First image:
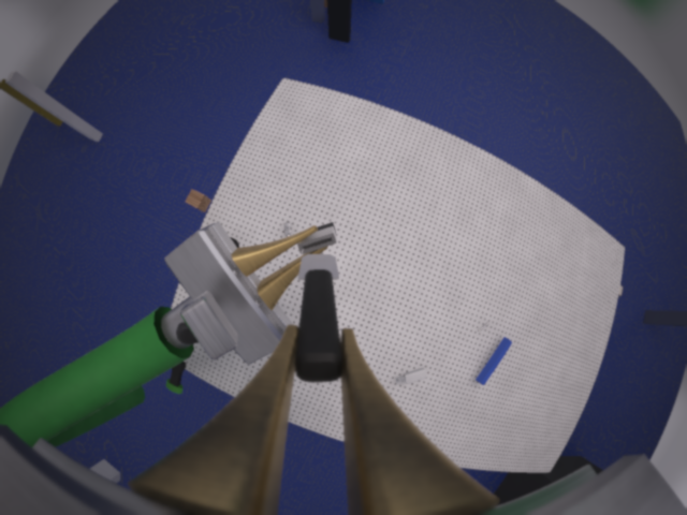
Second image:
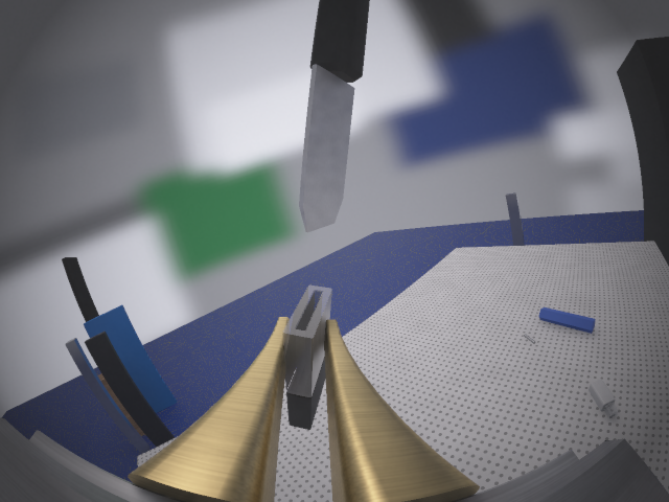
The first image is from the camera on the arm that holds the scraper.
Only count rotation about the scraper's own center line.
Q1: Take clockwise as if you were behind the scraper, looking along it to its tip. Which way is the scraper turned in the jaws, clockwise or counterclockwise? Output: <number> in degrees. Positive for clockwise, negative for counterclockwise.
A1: -4
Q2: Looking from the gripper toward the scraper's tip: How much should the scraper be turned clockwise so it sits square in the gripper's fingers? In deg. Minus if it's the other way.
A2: +4
